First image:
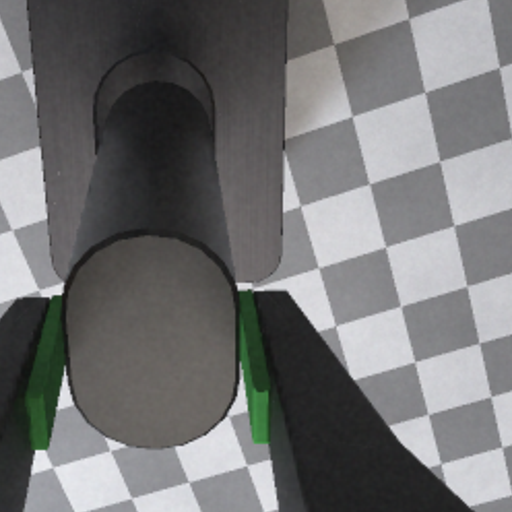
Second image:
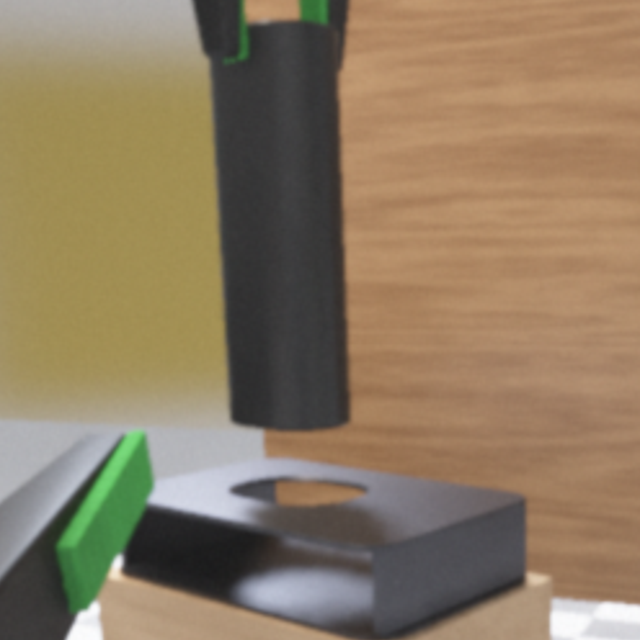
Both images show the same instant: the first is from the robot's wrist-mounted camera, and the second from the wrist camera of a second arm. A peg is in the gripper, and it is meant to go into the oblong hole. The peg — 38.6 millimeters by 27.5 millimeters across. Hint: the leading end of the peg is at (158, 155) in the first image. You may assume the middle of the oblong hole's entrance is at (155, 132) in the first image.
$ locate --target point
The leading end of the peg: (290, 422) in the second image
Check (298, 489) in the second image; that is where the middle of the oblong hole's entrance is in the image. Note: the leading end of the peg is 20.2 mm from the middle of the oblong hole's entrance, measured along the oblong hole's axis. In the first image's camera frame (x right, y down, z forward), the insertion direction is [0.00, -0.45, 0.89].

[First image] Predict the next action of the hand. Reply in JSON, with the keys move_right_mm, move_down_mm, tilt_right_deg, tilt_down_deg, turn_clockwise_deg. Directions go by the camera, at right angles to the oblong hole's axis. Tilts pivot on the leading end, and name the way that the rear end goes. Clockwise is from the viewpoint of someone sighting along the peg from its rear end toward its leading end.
{"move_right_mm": -1.2, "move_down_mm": -0.8, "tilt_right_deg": 0, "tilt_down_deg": 0, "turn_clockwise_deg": 0}
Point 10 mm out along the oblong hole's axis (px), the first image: (154, 142)
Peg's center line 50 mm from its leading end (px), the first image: (156, 220)
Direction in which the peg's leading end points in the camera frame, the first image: [0.00, -0.44, 0.90]
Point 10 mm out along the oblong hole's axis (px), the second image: (297, 456)
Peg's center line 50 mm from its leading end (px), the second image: (282, 249)
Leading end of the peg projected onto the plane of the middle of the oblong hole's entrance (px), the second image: (293, 489)
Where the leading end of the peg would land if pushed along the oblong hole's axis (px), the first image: (159, 135)
